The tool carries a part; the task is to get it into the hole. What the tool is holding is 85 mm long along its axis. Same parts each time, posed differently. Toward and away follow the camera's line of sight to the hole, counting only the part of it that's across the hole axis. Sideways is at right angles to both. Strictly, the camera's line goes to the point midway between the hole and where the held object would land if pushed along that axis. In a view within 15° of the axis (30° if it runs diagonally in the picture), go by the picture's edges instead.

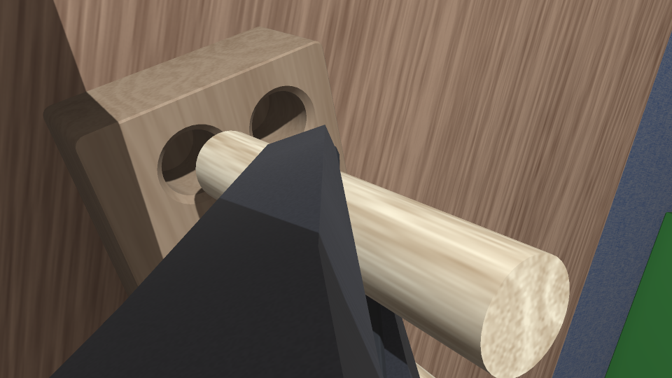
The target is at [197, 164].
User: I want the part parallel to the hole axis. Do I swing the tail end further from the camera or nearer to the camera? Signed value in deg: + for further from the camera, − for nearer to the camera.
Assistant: 5.1
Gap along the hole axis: 9 mm

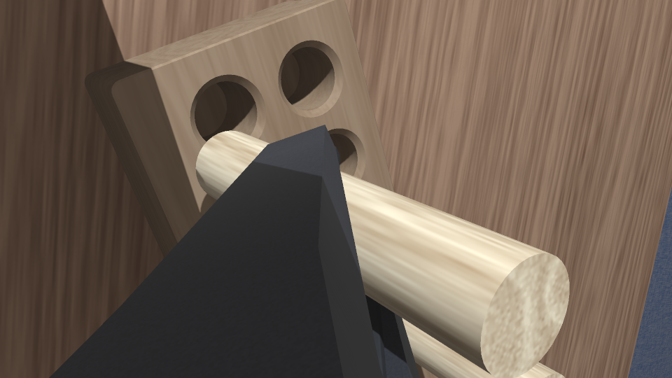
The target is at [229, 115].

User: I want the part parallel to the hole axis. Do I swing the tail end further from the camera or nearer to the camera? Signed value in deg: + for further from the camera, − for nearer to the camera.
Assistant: -2.2
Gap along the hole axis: 11 mm

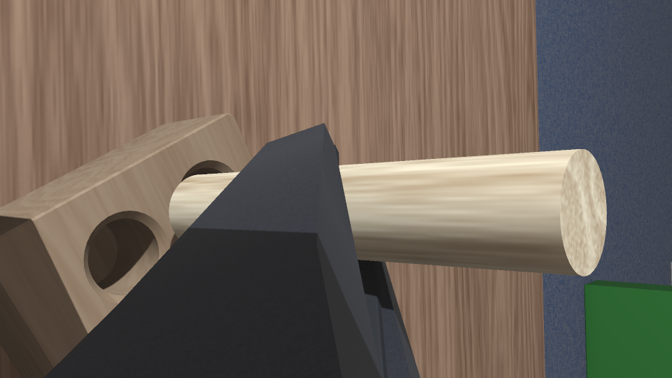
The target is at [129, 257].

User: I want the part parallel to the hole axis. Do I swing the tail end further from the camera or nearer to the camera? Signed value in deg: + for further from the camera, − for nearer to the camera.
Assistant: 0.0
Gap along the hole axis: 8 mm

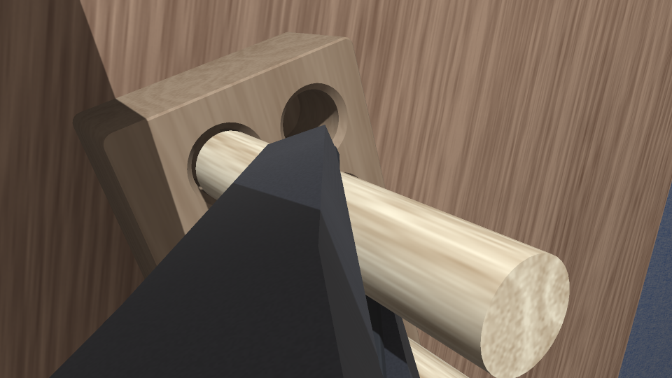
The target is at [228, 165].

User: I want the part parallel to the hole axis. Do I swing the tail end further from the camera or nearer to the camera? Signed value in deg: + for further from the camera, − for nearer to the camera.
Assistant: 0.0
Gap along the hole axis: 0 mm

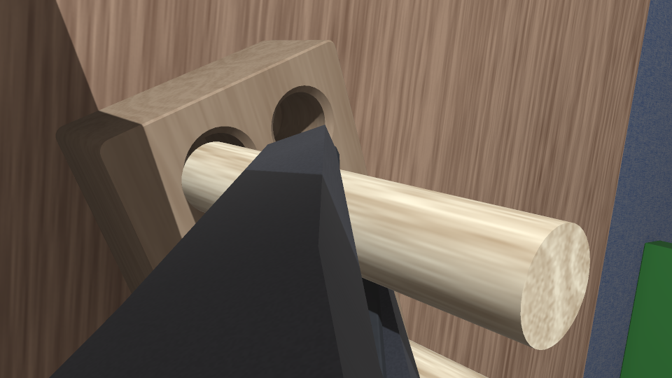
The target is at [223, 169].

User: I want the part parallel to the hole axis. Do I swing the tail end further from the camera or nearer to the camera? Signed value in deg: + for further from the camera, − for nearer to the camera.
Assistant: 0.0
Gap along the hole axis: 0 mm

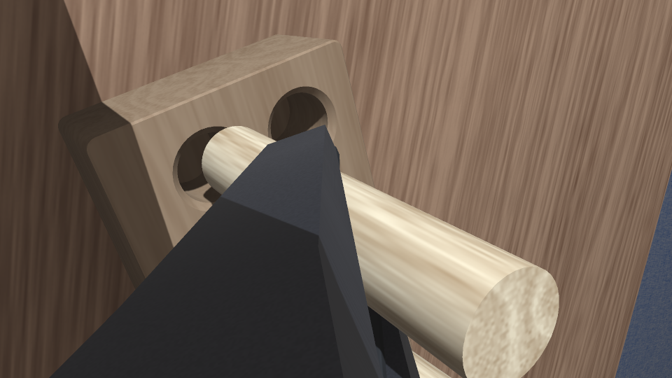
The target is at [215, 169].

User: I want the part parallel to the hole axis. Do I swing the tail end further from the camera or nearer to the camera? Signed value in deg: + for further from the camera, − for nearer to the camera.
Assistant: 1.4
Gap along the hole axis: 1 mm

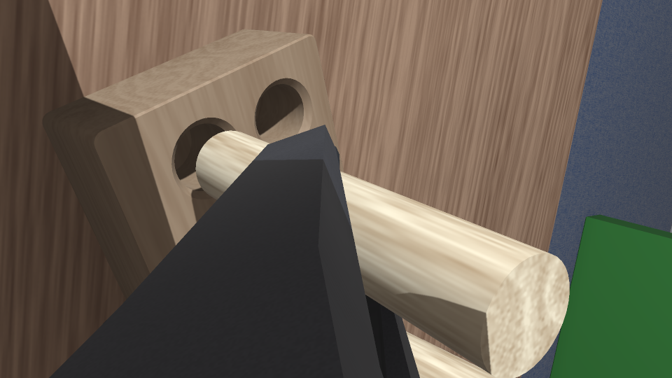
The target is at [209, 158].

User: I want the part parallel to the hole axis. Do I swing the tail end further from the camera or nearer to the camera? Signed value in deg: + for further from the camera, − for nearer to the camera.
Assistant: 9.7
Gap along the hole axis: 8 mm

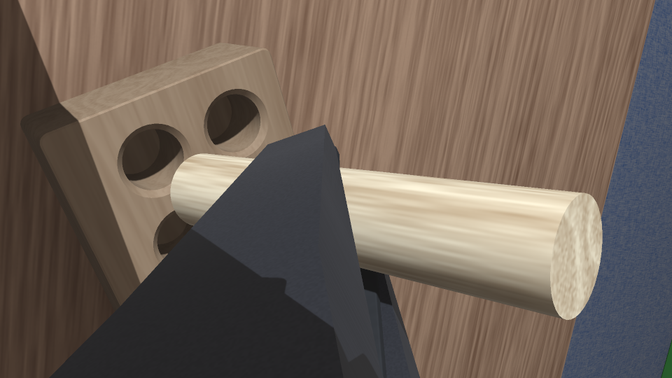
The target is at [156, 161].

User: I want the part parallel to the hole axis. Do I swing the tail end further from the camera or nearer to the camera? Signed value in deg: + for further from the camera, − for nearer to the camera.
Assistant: -5.1
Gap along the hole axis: 31 mm
